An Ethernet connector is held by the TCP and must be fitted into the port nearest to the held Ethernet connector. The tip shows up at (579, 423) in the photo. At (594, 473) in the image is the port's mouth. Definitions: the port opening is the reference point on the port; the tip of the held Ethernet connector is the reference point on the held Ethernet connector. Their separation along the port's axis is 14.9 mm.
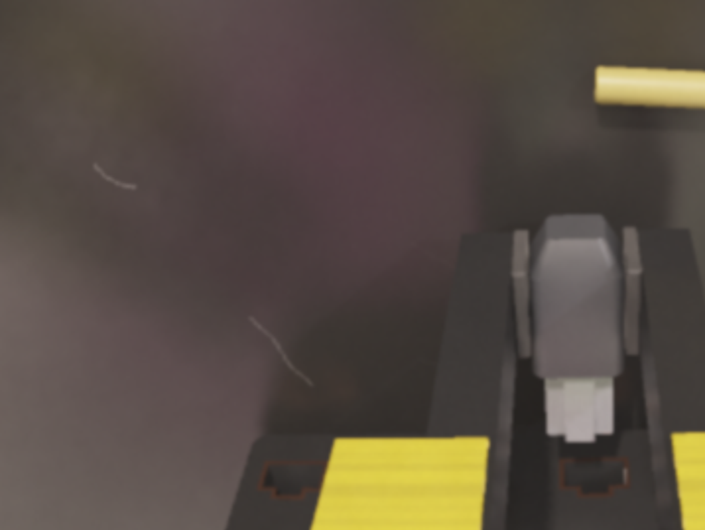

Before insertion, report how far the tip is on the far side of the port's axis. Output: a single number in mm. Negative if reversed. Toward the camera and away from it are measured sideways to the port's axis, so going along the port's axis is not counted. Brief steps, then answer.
Tip at (579, 423), port at (594, 473)
Gap along the axis ≈ 14.9 mm
Pushed straight in, it lands at (581, 480)
Its miss has a component of 7.0 px to the near side
Scale that way ≈ 3.59 px/mm
Offset = 7.0 / 3.59 = 1.9 mm
Final answer: -1.9

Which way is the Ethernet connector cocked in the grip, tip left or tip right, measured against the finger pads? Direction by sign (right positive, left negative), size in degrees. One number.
0

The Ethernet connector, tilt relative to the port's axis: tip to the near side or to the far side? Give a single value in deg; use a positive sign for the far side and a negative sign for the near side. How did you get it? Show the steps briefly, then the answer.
Tip at (579, 423)
30 mm back along its center line: (576, 282)
If it were straight, that would be at (576, 288)
The difference has a component of 5.8 px to the far side
At about 3.33 px/mm, that's 5.8 / 3.33 = 1.7 mm
Its back end leans asin(1.7 / 30) = 3° that way, so its tip points to the near side
Final answer: -3

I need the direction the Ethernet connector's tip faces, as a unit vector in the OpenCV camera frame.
[0.02, 0.86, 0.51]

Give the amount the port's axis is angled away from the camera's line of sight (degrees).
46

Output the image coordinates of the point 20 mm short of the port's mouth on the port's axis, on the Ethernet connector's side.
(593, 394)

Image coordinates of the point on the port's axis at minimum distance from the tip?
(593, 416)
